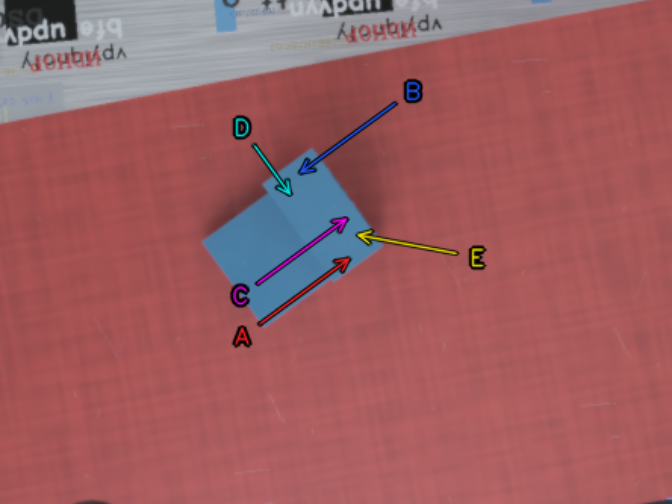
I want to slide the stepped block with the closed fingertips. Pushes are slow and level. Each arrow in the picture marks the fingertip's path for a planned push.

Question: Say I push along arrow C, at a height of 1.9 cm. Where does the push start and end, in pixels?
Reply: From (257, 283) to (345, 219)

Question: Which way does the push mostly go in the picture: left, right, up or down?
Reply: right

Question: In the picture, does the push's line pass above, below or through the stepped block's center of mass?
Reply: Below it

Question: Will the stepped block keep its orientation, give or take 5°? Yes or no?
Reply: No
